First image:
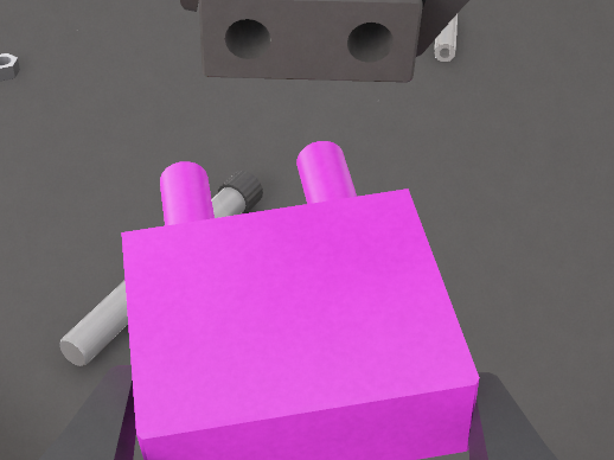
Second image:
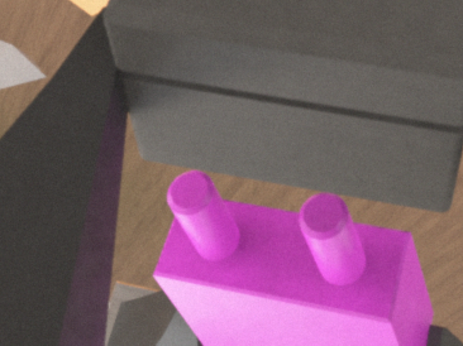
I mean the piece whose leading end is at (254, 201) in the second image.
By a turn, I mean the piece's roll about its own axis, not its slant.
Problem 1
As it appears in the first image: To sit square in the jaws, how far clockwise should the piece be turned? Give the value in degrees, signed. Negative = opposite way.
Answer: 3
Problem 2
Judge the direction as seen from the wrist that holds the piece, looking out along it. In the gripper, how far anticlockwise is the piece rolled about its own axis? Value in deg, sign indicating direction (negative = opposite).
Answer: 3
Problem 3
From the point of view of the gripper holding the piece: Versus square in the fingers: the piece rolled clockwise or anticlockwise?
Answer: anticlockwise
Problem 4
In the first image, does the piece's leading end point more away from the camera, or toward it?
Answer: away
